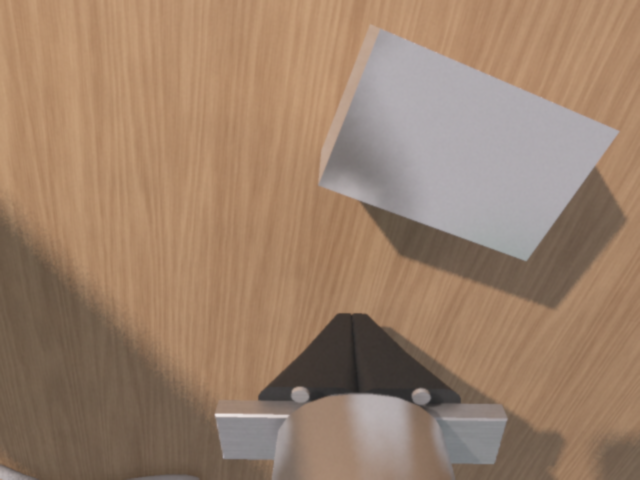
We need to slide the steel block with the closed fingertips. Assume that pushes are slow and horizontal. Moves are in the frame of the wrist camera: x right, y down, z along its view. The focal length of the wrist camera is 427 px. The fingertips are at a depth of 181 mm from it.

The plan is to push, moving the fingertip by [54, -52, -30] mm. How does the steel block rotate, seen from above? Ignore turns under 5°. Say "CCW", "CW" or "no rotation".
CCW
